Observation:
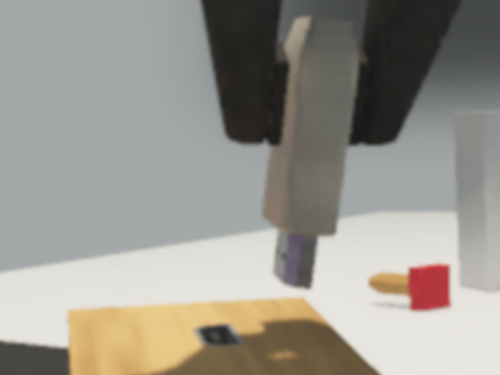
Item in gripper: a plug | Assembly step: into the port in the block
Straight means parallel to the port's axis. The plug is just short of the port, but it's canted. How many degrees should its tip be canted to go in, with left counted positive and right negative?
-8.4°
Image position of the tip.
(290, 281)
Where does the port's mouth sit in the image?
(217, 334)
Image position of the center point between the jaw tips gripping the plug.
(309, 135)
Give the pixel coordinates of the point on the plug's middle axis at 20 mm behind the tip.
(305, 160)
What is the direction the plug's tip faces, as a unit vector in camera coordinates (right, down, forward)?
[-0.12, 0.99, 0.08]
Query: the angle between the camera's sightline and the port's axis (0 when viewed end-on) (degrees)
77.3
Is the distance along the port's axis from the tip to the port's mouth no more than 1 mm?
no
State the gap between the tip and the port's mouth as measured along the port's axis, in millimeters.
8
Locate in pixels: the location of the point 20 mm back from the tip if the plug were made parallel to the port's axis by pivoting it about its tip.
(287, 159)
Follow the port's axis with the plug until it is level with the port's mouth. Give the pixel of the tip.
(291, 327)
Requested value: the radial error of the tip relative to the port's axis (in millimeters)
13
